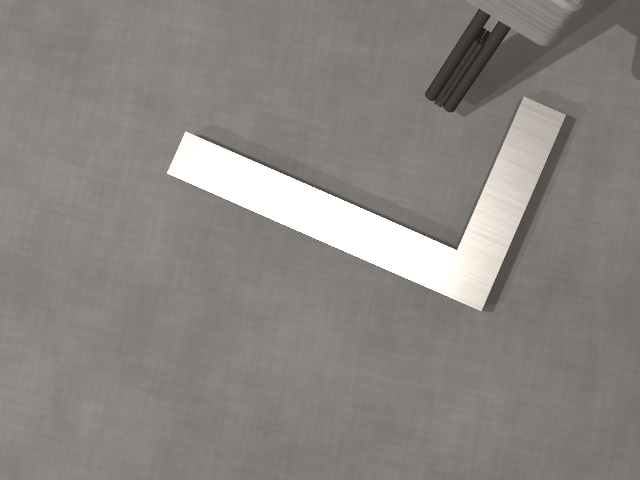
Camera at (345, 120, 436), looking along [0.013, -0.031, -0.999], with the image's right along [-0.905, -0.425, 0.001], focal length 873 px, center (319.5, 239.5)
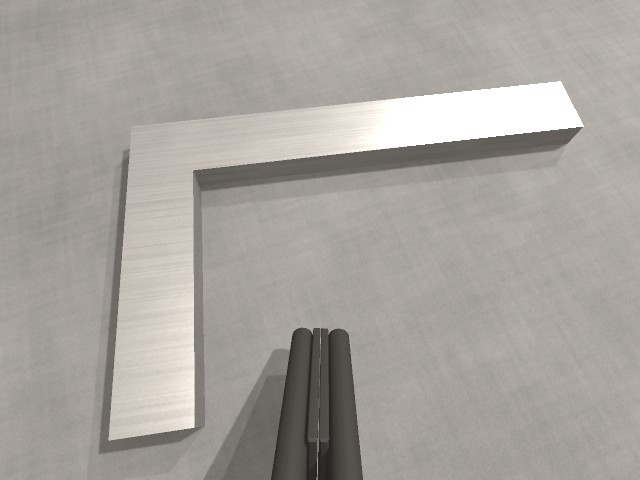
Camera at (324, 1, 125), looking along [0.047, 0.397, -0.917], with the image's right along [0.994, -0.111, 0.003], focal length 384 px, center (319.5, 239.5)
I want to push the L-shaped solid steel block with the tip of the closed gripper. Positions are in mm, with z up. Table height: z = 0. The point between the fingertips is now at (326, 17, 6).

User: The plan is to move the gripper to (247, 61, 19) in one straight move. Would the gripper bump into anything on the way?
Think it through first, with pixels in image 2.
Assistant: Path of the gripper's tip: (320, 349) to (45, 227)
Height above the table: 6 mm to 19 mm
After 32 mm, a finger hits the L-shaped solid steel block at (192, 329).
Answer: Yes
